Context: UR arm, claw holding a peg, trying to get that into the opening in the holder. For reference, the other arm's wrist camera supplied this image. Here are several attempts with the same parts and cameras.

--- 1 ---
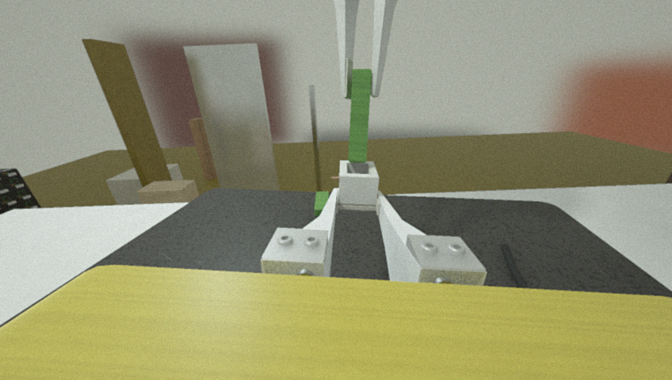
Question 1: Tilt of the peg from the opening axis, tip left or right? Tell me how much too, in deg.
right, 1 degree
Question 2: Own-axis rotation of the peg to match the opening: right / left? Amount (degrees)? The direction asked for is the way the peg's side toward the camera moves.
right, 2 degrees
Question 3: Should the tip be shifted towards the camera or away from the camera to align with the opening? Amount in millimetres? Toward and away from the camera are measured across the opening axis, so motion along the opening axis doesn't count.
towards, 6.1 mm
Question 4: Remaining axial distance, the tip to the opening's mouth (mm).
2.2 mm

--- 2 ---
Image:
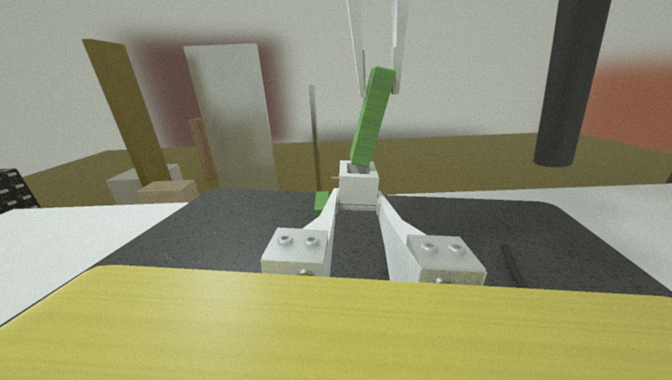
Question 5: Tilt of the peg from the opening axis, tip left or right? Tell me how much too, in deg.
left, 11 degrees
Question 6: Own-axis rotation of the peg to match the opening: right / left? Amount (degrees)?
left, 1 degree
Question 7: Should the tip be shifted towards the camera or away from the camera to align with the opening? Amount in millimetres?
towards, 2.1 mm
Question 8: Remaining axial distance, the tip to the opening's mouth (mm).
3.4 mm

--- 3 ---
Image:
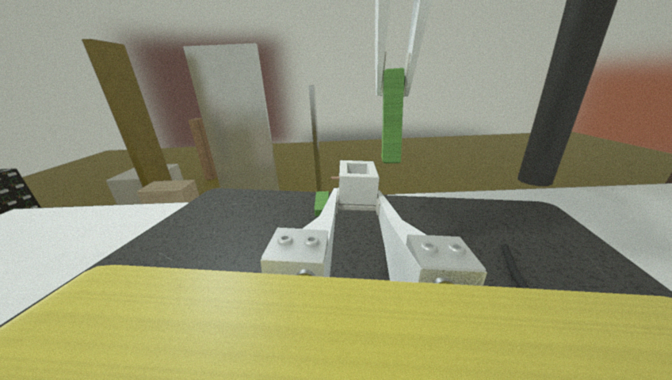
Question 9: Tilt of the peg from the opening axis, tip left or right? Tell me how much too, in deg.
right, 5 degrees
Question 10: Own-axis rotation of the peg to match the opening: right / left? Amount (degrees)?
right, 6 degrees
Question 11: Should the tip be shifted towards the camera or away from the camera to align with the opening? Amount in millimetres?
towards, 12.0 mm
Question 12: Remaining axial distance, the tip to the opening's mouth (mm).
2.8 mm

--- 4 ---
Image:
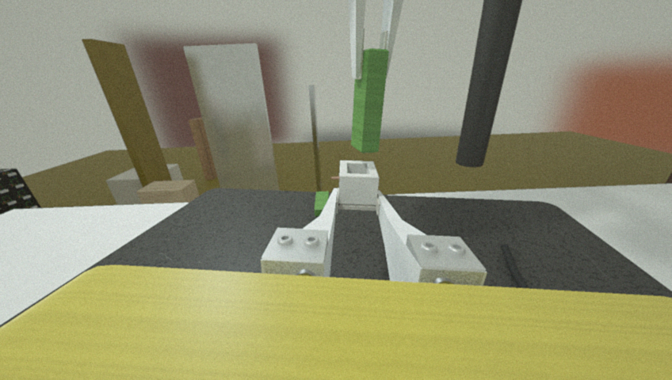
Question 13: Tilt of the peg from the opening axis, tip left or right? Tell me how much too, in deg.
0 degrees
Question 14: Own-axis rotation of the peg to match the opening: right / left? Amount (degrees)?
left, 18 degrees
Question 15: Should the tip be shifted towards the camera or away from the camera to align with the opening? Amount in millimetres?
towards, 4.2 mm
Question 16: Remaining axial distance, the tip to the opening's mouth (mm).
11.3 mm

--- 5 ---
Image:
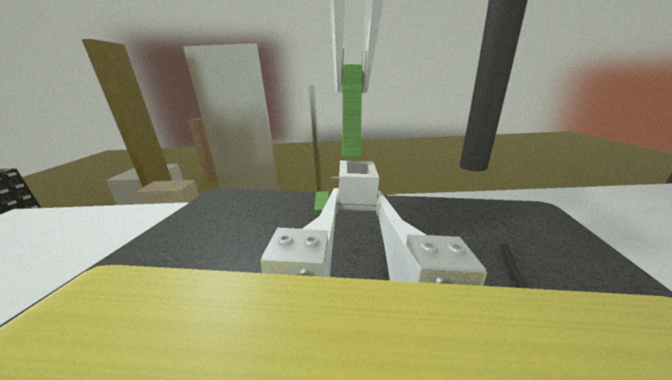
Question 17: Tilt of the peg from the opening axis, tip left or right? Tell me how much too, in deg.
right, 3 degrees
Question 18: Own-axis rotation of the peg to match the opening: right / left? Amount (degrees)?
left, 2 degrees
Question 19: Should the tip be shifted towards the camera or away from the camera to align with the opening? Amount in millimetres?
towards, 9.8 mm
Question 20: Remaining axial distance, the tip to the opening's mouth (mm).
4.4 mm
